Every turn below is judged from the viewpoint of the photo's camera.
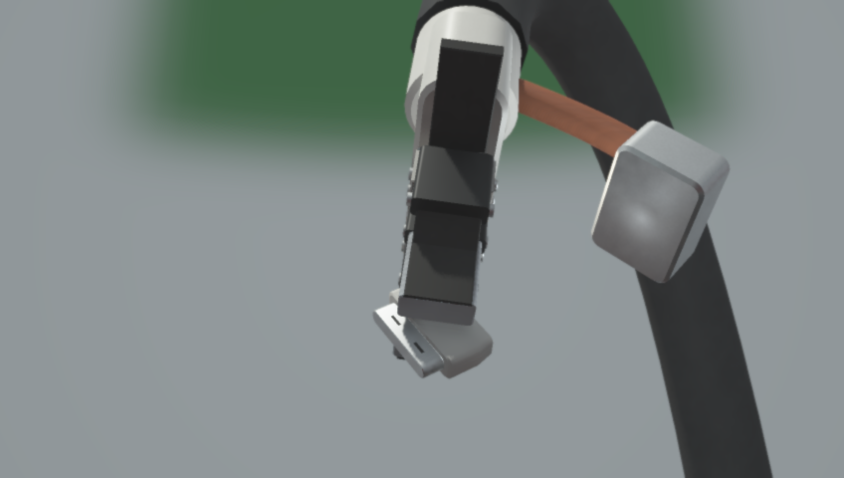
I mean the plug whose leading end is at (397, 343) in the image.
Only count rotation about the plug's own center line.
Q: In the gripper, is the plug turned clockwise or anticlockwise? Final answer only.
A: Anticlockwise
